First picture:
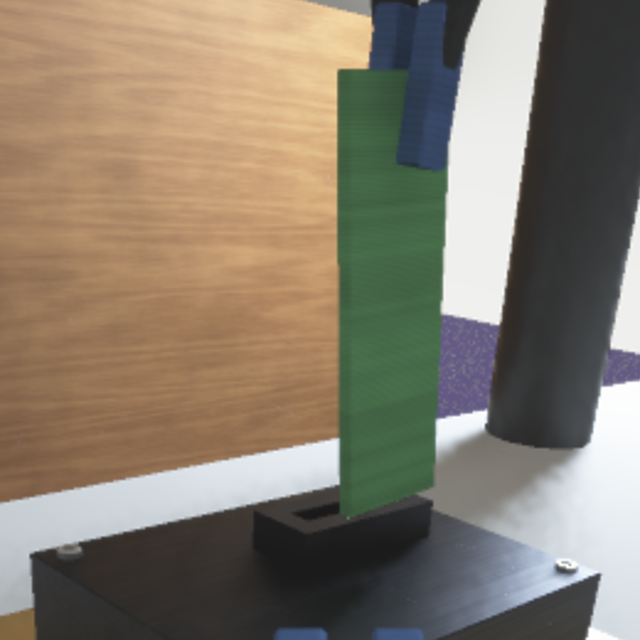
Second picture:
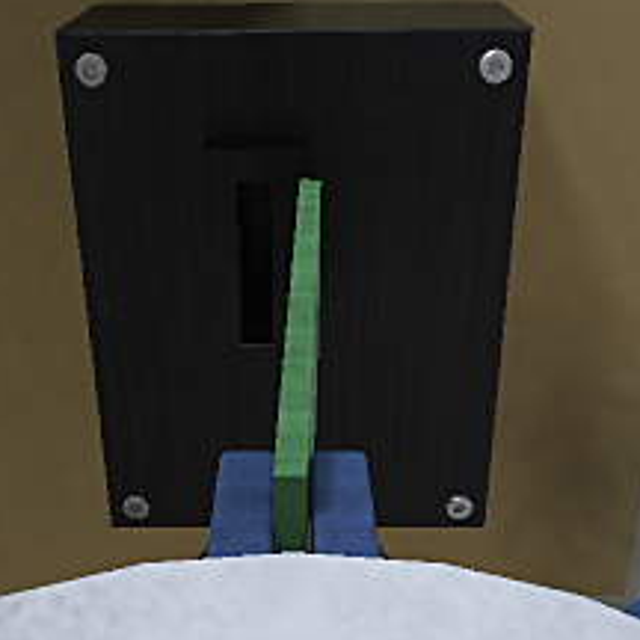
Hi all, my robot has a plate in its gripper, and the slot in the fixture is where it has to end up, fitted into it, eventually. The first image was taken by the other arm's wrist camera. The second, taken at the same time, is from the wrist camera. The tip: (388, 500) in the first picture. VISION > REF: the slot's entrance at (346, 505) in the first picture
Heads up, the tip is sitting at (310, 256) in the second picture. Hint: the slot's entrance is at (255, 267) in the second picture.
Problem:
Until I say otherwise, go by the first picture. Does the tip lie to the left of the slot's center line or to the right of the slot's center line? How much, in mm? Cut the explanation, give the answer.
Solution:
8.6 mm right

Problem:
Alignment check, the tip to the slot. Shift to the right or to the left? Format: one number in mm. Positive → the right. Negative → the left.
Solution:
-8.6

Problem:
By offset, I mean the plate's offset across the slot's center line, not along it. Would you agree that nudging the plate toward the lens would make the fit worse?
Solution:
Yes

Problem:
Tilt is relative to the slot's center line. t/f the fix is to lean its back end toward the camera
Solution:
false

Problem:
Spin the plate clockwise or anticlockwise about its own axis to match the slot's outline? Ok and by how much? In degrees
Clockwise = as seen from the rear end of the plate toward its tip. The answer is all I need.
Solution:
1° anticlockwise
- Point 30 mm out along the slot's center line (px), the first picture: (359, 361)
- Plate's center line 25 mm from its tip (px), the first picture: (390, 379)
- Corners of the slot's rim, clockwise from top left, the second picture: (236, 183), (270, 183), (273, 343), (242, 343)
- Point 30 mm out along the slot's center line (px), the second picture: (245, 340)
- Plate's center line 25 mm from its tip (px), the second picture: (305, 330)
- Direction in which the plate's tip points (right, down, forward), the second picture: [0.04, -0.58, 0.82]
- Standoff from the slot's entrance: 3.2 mm
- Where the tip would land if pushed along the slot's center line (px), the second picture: (310, 249)
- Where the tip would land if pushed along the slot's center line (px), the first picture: (386, 515)
